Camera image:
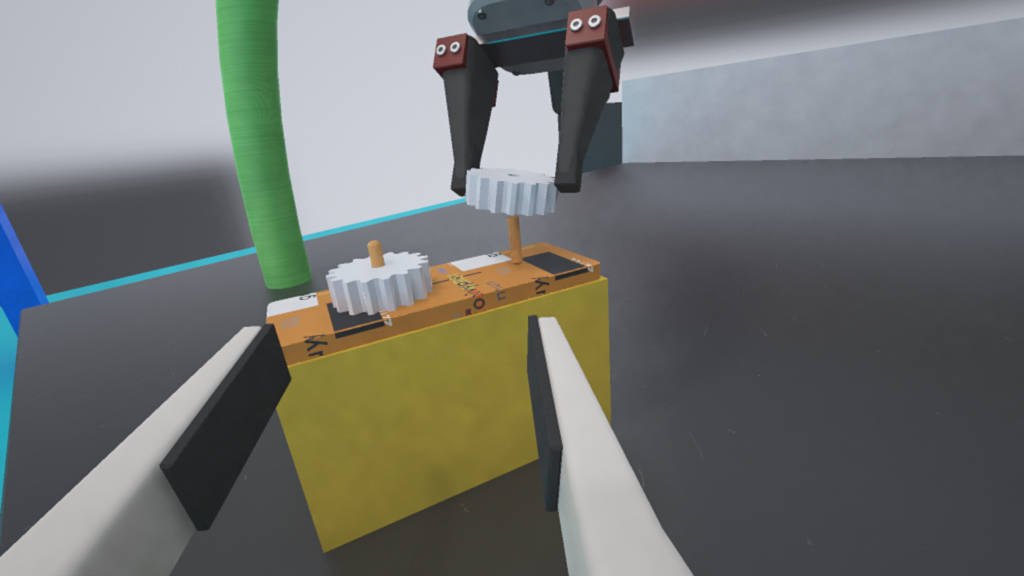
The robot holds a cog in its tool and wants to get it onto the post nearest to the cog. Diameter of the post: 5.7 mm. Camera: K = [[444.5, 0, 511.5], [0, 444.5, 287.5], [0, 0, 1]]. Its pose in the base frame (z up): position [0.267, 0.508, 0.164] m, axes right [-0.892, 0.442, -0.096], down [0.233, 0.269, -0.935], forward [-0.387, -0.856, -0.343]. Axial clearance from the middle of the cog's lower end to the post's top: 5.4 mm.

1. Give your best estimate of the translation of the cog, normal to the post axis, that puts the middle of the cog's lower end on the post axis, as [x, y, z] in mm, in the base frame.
[-0.9, -0.7, 0.0]

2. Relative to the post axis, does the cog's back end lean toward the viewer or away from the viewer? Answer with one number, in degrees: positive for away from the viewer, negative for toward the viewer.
-3

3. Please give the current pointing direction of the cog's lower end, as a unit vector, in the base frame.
[0.15, -0.13, -0.98]

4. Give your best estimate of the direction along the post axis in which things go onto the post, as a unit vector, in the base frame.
[0.00, 0.00, -1.00]

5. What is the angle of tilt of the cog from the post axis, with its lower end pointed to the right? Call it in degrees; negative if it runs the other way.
-11

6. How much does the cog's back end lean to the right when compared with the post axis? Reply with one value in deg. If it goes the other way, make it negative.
11
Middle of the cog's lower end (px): (510, 204)
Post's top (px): (512, 214)
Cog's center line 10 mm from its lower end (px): (512, 184)
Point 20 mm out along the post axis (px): (508, 173)
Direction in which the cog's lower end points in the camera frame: [-0.10, 0.92, 0.39]
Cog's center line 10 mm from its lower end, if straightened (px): (508, 183)
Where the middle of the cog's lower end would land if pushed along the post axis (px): (511, 215)
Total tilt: 11°
